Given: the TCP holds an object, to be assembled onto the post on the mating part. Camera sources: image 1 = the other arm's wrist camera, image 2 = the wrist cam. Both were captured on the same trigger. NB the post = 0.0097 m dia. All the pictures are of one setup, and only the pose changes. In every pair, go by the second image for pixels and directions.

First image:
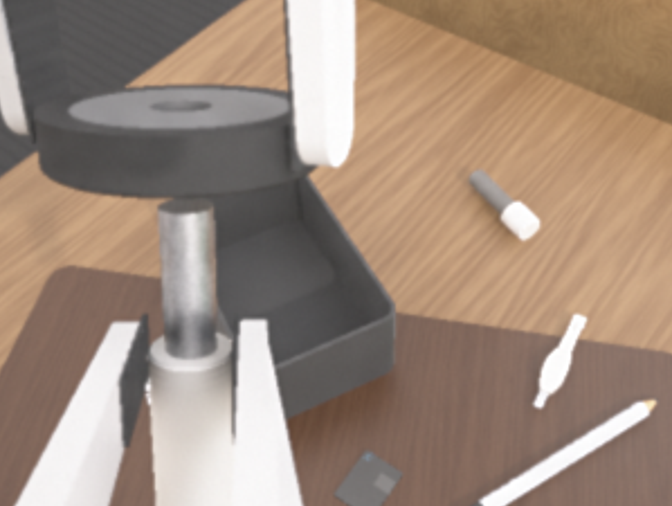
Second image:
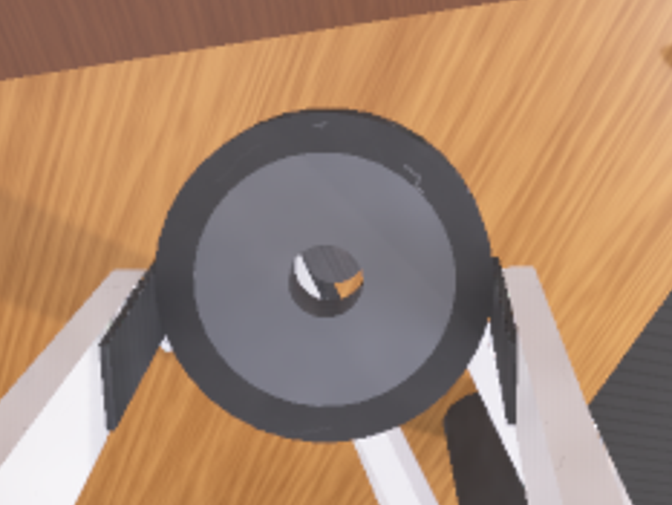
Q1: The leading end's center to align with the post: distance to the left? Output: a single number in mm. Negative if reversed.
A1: 0.0
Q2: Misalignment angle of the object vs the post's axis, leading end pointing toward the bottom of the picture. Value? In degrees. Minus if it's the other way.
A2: 0
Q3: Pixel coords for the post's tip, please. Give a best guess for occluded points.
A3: x=334, y=253
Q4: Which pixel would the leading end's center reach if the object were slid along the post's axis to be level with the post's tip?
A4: x=334, y=253

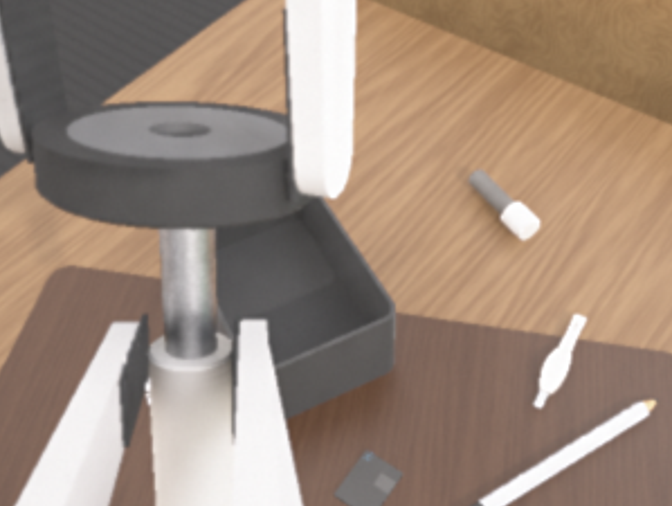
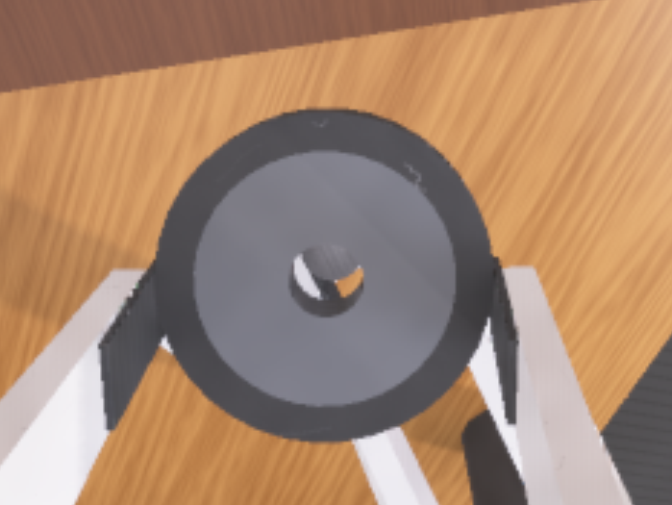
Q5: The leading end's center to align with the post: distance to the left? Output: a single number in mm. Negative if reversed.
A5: 0.0
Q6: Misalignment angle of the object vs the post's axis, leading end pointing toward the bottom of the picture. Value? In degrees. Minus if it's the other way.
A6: 0
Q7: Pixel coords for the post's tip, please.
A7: x=332, y=249
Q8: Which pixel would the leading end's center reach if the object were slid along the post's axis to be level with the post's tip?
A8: x=332, y=259

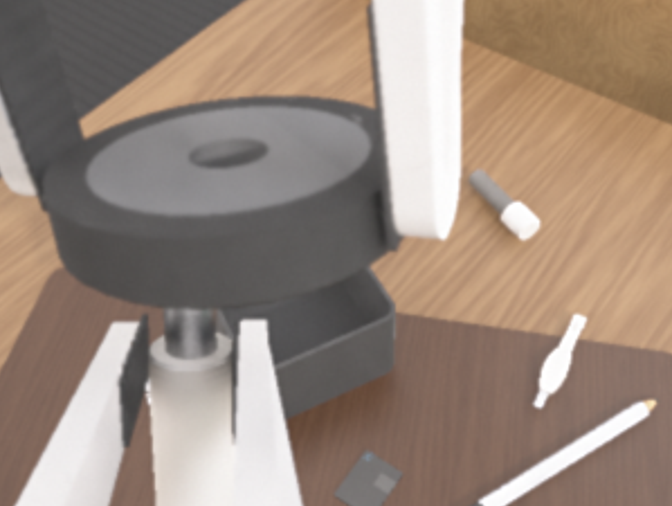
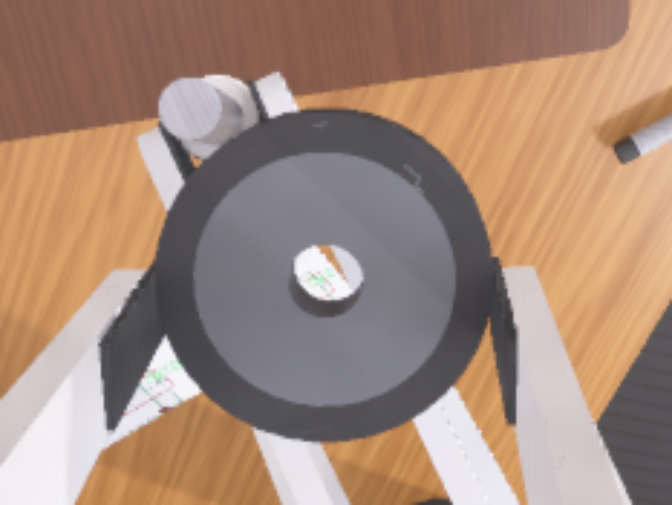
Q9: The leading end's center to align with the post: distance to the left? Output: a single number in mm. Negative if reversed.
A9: 22.3
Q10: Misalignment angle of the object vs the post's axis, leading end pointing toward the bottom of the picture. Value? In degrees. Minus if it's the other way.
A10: -9
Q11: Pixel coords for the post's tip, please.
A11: x=190, y=108
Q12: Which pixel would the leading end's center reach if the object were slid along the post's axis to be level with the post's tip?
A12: x=332, y=261
